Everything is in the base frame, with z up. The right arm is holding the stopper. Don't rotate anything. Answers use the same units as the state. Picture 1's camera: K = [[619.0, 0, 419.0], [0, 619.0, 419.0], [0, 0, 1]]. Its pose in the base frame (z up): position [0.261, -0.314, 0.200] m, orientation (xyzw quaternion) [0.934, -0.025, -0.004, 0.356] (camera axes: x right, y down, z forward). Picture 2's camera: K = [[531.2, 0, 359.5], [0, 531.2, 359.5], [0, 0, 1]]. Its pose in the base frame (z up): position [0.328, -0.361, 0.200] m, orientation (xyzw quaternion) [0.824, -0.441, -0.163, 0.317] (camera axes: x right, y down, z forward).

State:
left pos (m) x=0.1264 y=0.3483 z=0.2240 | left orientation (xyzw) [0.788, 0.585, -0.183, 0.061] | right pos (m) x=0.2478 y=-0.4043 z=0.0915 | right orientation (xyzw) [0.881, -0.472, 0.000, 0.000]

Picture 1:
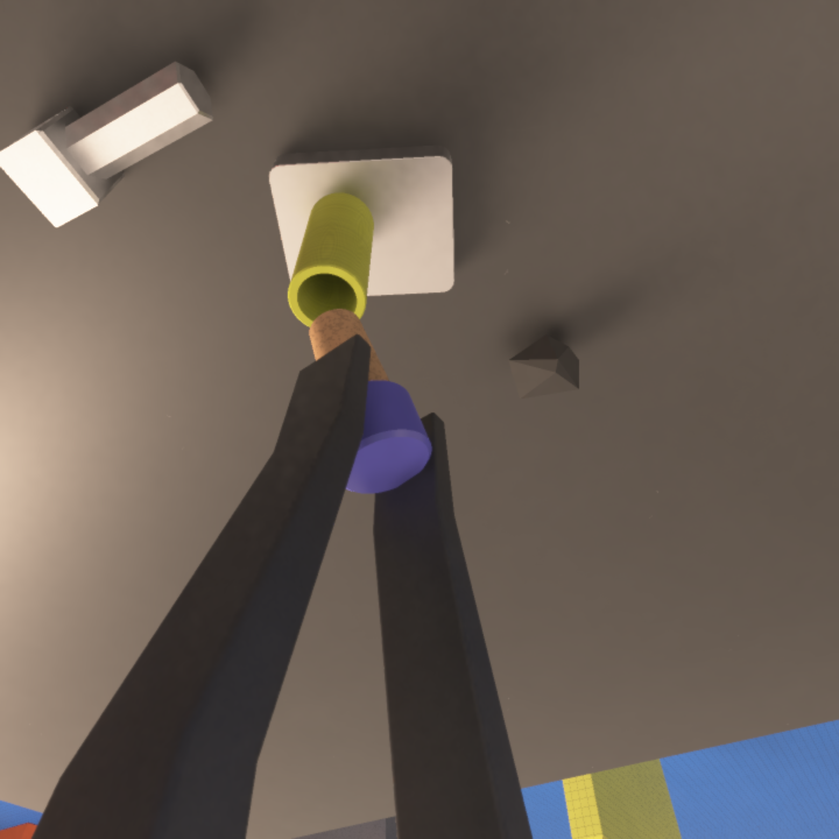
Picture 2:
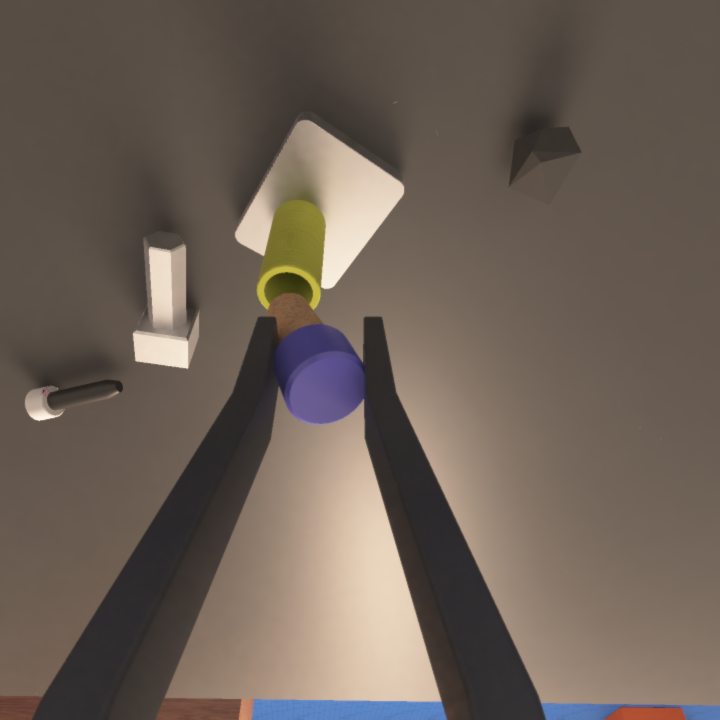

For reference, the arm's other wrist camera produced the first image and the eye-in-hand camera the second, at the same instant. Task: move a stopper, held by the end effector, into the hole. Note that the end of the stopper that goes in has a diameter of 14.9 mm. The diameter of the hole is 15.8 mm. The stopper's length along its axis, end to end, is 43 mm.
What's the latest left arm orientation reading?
[0.788, 0.585, -0.183, 0.061]

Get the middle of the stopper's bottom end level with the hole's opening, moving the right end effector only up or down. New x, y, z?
x=0.2478 y=-0.4043 z=0.0765
